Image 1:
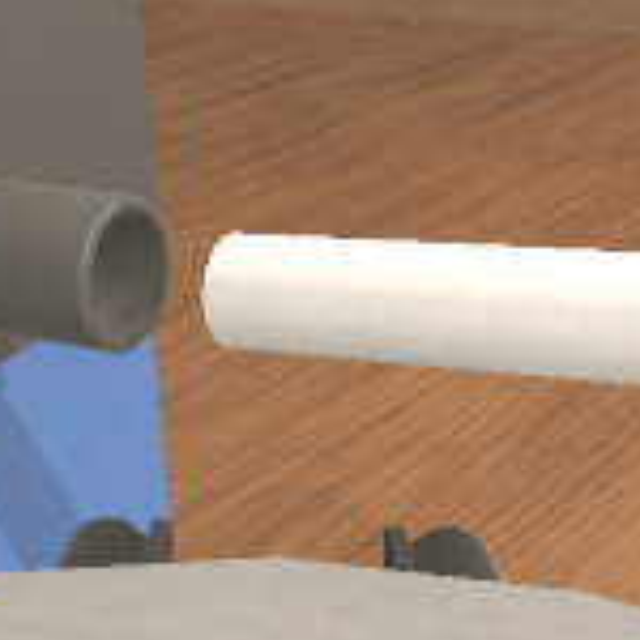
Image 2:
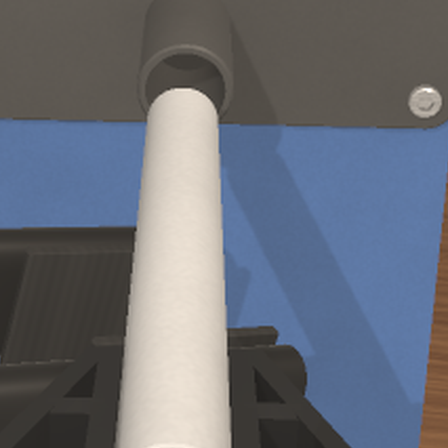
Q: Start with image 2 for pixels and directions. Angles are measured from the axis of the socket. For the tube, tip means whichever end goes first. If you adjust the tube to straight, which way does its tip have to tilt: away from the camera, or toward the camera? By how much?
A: Toward the camera, 4 degrees
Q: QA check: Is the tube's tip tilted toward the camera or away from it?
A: The tip is tilted 4° away from the camera.
